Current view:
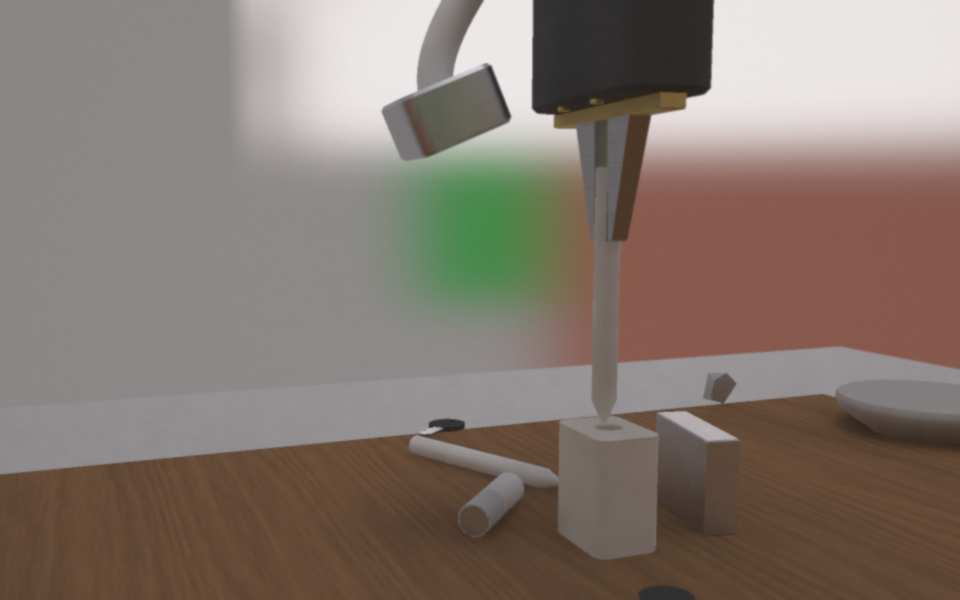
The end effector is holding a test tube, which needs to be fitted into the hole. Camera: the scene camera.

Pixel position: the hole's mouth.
(608, 426)
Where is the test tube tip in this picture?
(603, 421)
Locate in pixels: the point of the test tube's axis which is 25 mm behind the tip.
(604, 361)
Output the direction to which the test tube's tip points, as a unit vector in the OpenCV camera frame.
[-0.01, 0.99, 0.11]
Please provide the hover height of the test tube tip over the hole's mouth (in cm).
0.34 cm
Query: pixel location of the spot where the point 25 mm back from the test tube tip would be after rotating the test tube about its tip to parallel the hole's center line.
(604, 360)
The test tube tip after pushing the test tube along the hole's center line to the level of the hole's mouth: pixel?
(603, 429)
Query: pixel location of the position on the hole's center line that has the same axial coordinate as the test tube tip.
(608, 418)
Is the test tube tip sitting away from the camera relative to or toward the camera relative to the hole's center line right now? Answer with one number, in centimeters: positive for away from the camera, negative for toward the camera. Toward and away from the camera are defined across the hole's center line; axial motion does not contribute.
-0.56
